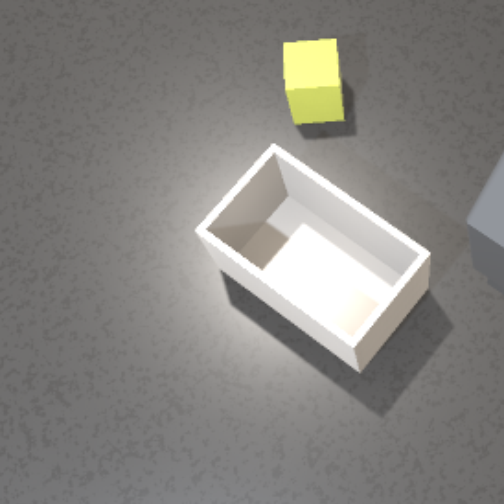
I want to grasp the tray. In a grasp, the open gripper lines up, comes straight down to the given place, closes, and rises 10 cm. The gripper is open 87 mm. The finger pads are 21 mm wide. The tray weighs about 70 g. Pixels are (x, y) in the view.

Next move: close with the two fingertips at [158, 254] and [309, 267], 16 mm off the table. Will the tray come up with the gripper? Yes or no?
Yes
